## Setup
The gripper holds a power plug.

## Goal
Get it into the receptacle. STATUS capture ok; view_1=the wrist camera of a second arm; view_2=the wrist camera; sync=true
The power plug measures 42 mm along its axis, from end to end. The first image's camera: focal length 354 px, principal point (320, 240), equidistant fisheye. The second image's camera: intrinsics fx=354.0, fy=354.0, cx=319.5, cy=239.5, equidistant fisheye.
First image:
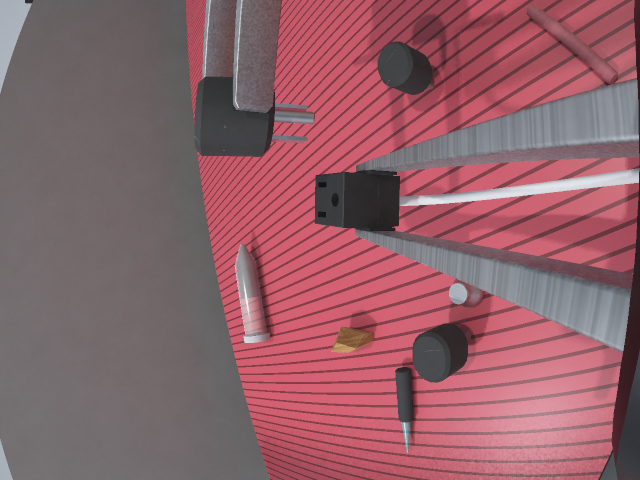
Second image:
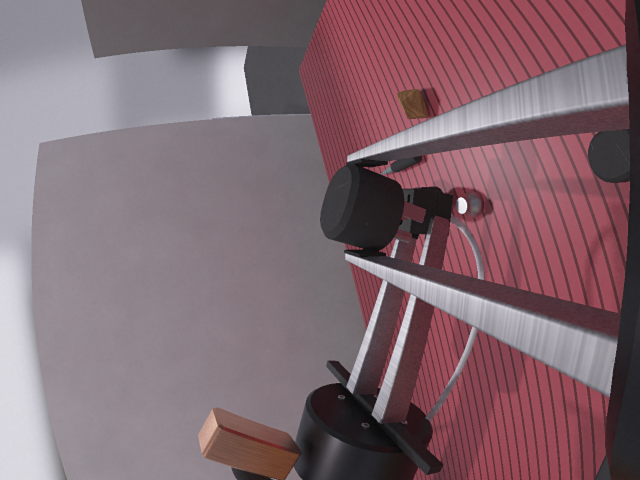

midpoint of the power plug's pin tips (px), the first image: (309, 121)
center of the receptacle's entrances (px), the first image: (327, 199)
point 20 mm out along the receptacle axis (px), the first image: (282, 199)
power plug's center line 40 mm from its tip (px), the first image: (202, 117)
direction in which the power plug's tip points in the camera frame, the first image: [0.96, -0.01, 0.29]
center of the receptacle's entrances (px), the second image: (401, 209)
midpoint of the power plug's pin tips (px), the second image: (412, 226)
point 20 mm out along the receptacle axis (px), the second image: (370, 206)
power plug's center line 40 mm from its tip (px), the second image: (339, 200)
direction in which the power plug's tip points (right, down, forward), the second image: [0.89, 0.25, 0.39]
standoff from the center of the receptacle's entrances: 13 mm
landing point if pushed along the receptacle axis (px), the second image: (433, 228)
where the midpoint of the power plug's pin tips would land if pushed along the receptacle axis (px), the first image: (337, 125)

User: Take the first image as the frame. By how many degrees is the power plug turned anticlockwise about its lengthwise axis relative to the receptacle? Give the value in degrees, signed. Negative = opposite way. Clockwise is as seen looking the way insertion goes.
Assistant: 1

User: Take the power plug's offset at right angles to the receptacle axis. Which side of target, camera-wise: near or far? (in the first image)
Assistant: Near.

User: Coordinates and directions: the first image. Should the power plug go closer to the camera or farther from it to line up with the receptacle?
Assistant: Farther

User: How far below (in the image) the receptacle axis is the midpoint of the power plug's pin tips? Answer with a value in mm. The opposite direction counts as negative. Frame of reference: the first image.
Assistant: -30

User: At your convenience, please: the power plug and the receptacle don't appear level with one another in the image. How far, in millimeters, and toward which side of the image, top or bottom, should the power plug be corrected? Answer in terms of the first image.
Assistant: Toward the bottom, 30 mm

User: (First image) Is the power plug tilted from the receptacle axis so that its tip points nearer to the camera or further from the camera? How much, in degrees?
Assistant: nearer, 11 deg

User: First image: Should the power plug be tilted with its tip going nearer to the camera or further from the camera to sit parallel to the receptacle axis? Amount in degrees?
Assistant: further, 11 deg
